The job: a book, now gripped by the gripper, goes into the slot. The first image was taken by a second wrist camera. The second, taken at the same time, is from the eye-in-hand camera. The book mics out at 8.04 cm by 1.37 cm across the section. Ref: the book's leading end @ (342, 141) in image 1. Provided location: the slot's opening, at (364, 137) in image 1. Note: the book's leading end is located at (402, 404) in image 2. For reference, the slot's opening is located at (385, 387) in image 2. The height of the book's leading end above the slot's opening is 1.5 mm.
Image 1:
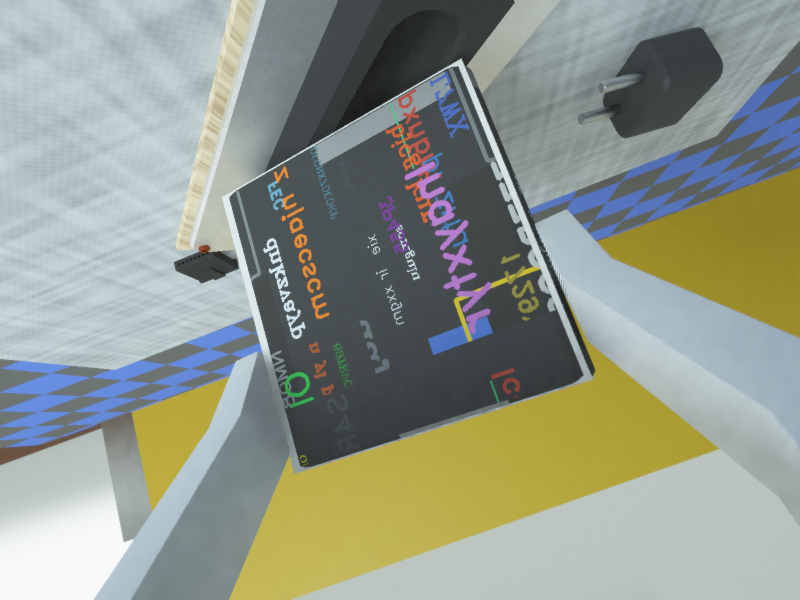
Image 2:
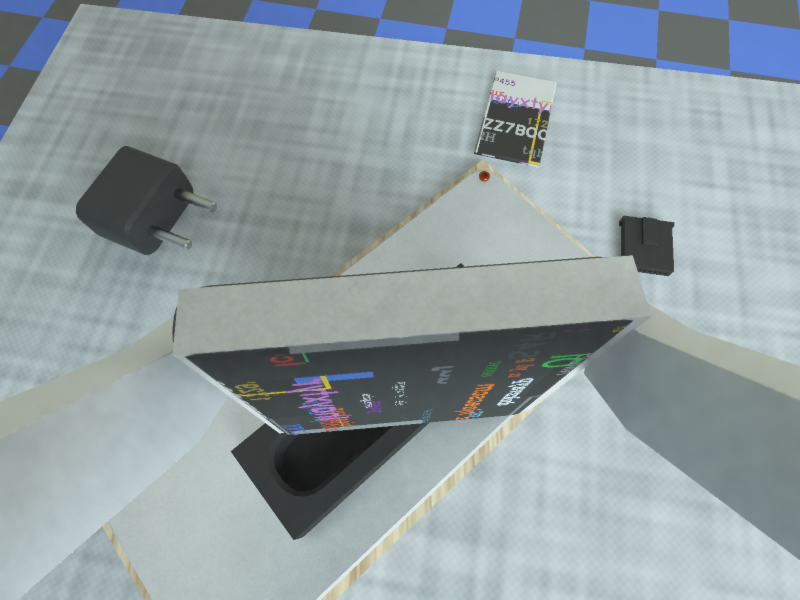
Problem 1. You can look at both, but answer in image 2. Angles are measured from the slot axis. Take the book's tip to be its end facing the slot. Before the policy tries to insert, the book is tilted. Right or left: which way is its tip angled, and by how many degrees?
Left, 2 degrees
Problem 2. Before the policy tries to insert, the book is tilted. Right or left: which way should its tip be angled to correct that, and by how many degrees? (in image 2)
Right, 2 degrees
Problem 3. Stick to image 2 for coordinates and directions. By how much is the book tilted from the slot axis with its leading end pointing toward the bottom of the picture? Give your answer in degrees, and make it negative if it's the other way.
1
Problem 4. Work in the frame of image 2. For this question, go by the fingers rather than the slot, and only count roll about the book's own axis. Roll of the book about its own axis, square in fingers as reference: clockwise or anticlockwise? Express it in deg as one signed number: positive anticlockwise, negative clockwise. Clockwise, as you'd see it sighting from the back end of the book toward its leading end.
4
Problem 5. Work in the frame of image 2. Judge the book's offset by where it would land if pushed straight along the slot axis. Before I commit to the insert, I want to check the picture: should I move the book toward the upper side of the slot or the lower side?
Move it toward the upper side in the picture.
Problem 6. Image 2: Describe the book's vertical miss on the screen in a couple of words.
Too far down
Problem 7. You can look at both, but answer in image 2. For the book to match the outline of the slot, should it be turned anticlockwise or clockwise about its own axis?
anticlockwise
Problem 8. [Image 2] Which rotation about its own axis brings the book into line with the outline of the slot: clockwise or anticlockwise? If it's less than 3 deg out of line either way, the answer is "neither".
anticlockwise
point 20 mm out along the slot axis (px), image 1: (386, 196)
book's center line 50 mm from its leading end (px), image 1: (395, 304)
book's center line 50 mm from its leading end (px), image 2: (406, 359)
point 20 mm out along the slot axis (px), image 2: (383, 372)
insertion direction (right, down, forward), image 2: [0.01, 0.38, 0.93]
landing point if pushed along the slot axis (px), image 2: (402, 404)
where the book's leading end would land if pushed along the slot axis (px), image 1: (340, 137)
